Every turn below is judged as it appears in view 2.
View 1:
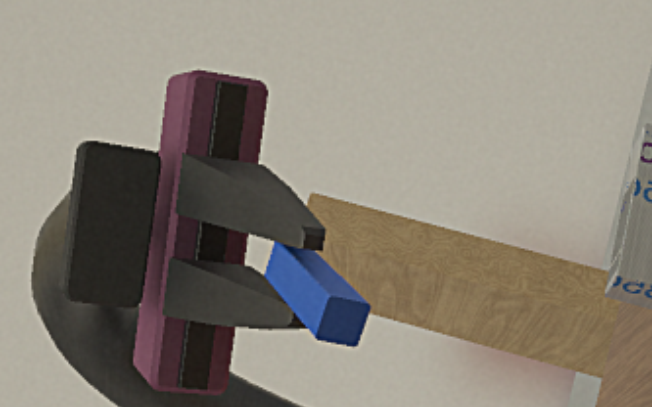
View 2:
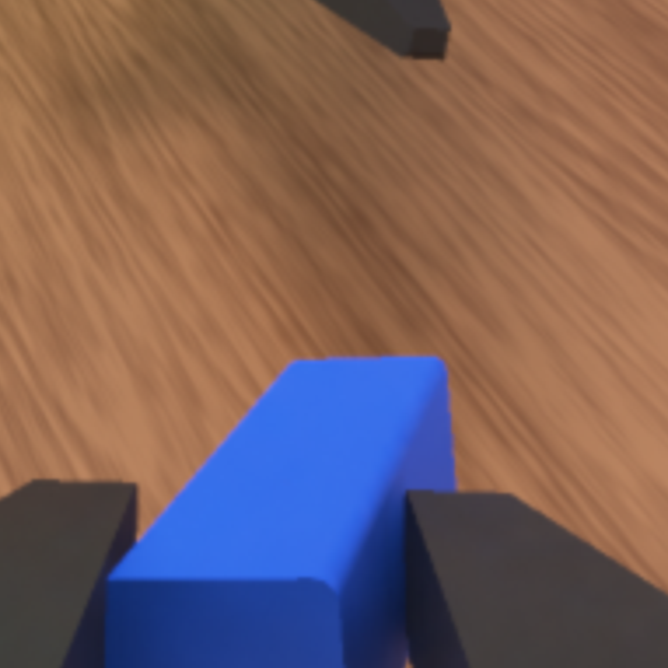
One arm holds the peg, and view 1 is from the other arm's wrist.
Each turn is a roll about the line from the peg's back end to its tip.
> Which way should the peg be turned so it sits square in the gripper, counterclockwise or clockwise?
clockwise

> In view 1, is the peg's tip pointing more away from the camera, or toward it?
toward
